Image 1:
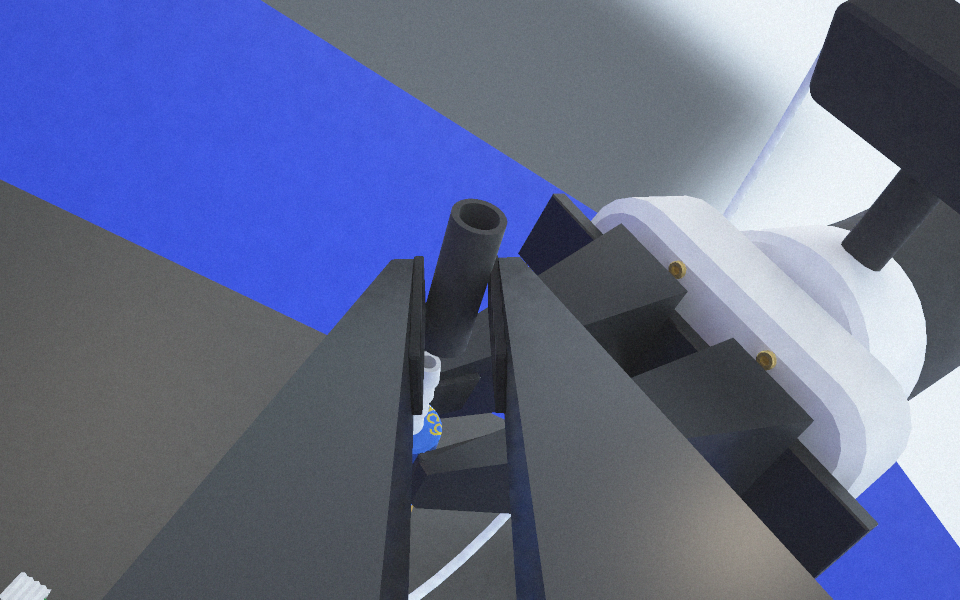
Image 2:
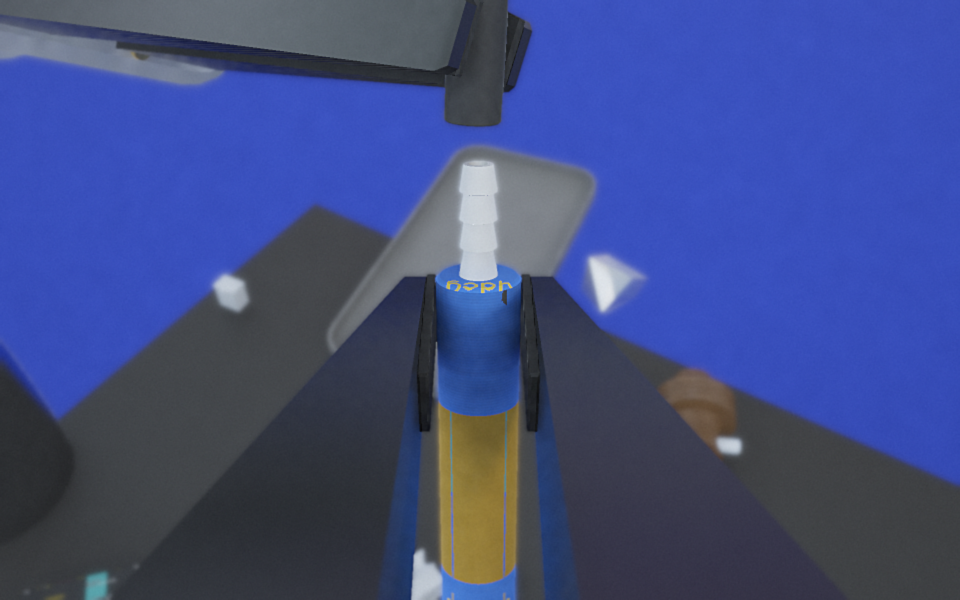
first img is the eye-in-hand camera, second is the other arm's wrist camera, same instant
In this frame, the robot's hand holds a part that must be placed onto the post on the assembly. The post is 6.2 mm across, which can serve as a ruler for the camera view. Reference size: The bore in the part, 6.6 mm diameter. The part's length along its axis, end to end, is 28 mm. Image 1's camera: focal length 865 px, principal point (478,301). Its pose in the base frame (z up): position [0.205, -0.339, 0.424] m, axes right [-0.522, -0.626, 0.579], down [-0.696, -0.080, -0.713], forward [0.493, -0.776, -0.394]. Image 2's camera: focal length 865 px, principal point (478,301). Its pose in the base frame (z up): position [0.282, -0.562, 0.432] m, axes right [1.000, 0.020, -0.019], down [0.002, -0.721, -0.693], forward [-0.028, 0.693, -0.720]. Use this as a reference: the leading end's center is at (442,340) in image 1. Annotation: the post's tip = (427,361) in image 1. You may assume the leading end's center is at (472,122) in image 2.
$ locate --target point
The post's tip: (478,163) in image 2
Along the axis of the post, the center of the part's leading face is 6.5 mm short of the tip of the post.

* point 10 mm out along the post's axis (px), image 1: (440,324)
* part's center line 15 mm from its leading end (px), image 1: (461,277)
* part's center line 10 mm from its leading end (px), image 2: (475,54)
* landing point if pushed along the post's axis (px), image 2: (472,164)
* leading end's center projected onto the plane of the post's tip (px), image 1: (433,364)

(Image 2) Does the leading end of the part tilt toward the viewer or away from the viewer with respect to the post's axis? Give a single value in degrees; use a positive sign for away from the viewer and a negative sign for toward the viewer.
0

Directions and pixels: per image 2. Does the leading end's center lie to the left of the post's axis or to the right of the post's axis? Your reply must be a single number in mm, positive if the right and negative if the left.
-1

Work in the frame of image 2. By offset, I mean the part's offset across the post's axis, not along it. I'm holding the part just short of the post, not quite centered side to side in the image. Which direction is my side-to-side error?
Leftward.

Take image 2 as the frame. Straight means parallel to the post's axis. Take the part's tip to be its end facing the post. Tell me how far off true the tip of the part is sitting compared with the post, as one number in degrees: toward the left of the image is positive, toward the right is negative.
3°

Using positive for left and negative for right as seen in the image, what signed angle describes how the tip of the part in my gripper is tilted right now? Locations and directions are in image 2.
3°

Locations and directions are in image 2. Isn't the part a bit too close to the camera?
Yes

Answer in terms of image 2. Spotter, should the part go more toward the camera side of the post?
No
